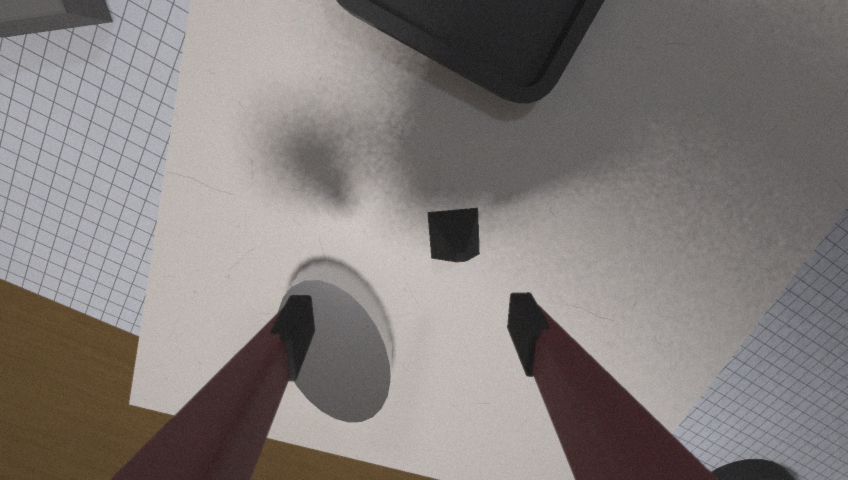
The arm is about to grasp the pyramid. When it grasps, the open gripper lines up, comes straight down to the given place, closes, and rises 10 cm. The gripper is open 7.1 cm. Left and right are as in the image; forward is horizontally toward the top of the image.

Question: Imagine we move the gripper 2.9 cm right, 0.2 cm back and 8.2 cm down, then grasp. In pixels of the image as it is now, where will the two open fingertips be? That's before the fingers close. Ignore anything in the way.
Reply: (399, 237) and (525, 236)

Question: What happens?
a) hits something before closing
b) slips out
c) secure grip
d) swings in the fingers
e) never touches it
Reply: c
